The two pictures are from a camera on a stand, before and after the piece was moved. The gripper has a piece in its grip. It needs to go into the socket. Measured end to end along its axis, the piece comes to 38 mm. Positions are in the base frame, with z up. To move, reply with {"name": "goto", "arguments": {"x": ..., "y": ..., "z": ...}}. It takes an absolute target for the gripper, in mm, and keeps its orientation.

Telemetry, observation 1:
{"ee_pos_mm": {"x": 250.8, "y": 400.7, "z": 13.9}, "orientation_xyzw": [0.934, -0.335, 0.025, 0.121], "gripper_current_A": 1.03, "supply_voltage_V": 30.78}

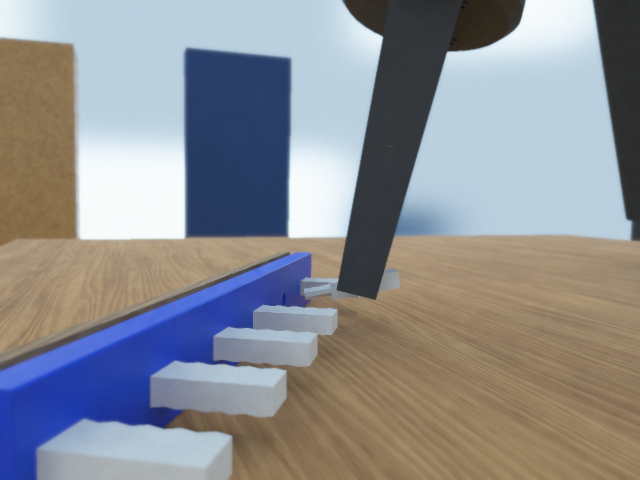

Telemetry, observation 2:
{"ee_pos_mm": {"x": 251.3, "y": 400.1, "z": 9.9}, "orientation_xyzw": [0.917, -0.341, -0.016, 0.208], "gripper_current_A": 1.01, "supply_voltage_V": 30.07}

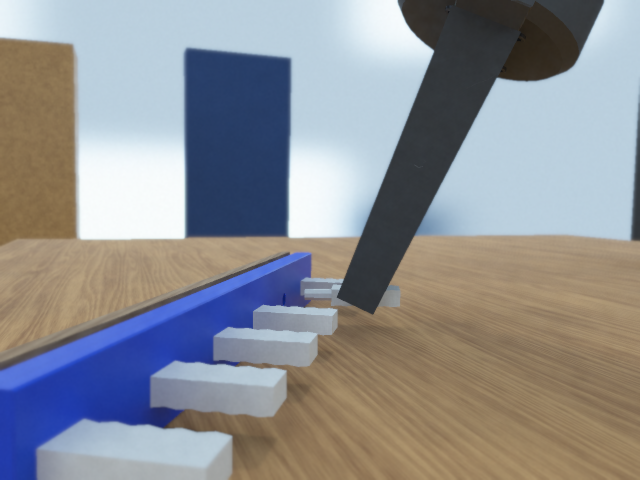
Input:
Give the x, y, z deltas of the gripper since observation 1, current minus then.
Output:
{"x": 0.5, "y": -0.6, "z": -4.0}

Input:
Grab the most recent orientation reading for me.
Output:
[0.917, -0.341, -0.016, 0.208]
